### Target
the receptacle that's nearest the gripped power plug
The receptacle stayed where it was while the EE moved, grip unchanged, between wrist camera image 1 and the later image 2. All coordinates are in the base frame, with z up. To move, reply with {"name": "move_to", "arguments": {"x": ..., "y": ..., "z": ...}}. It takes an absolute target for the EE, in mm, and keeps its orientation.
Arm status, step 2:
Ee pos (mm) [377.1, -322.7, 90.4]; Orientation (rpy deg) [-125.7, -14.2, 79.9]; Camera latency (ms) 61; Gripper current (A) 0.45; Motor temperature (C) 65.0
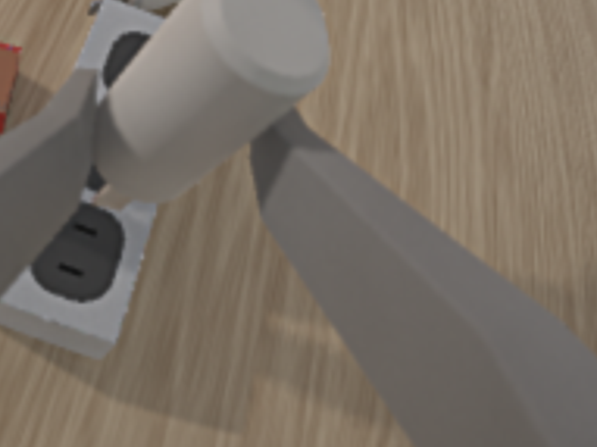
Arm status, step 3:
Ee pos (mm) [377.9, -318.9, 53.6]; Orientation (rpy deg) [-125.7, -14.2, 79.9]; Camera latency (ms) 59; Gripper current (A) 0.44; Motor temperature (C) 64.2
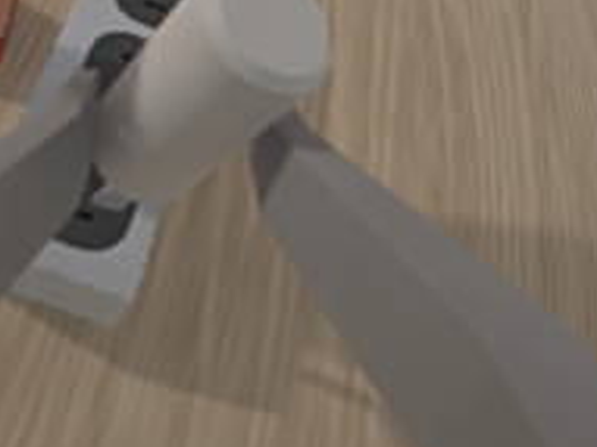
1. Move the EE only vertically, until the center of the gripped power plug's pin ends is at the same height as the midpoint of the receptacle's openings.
{"name": "move_to", "arguments": {"x": 377.9, "y": -318.9, "z": 46.1}}
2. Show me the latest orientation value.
[-125.7, -14.2, 79.9]
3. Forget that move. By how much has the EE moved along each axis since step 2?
[0.8, 3.8, -36.8]
